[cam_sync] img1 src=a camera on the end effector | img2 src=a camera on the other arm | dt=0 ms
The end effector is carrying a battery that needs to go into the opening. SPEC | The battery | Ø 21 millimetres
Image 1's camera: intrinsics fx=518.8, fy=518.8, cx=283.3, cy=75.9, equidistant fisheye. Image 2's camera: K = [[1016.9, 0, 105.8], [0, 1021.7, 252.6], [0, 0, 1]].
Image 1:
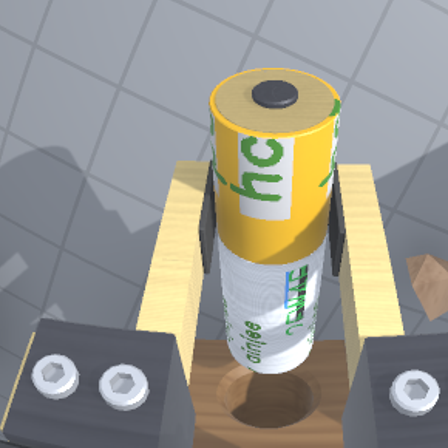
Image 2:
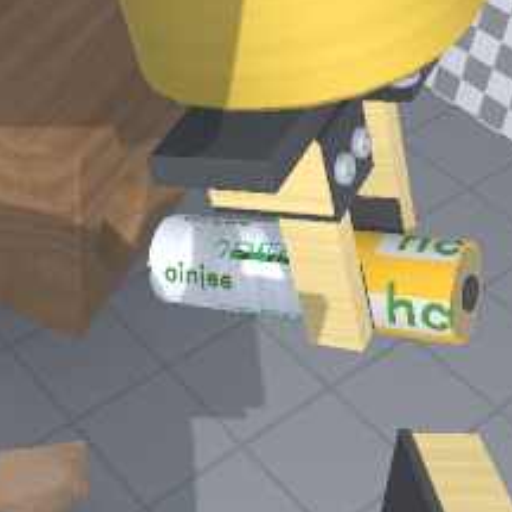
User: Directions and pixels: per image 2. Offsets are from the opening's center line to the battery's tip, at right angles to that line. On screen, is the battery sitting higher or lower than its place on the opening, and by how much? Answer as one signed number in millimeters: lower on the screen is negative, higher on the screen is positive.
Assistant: -4.2 mm
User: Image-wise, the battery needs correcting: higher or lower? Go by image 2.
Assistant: Higher
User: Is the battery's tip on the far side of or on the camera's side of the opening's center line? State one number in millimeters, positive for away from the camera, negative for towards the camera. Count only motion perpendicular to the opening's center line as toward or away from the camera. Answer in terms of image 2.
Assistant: 3.9
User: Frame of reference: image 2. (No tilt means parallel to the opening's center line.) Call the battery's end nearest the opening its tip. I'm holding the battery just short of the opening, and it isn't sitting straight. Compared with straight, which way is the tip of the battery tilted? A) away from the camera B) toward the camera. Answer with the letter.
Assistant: A
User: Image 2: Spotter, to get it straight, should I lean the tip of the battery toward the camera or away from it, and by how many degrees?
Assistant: Toward the camera, 16°
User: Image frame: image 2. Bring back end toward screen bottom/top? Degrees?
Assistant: Toward screen bottom, 12°
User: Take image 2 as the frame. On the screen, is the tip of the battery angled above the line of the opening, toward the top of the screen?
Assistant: No
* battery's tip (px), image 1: (270,338)
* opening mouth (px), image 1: (268,392)
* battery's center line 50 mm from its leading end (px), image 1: (272,191)
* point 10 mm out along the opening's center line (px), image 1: (268,363)
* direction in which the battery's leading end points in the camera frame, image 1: [-0.03, 0.87, 0.49]
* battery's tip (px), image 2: (171,257)
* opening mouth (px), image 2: (122,220)
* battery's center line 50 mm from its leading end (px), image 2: (371,281)
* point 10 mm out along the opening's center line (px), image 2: (160,234)
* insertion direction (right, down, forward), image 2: [-0.88, -0.34, 0.33]
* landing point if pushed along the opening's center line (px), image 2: (121,238)
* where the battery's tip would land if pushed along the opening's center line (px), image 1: (270,377)
